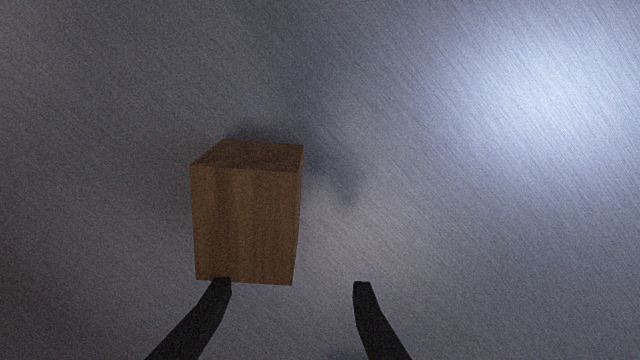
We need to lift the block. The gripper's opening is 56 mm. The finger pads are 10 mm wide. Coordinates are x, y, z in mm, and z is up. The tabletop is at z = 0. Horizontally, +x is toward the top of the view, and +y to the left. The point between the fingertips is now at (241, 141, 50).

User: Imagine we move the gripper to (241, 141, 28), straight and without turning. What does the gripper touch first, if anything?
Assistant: The block

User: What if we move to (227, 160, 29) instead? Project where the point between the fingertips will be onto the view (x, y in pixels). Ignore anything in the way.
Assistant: (261, 285)

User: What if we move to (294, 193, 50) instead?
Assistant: (162, 180)

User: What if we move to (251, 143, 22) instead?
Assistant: (292, 238)

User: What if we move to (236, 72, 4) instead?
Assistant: (416, 245)

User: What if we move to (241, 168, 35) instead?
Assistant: (241, 269)
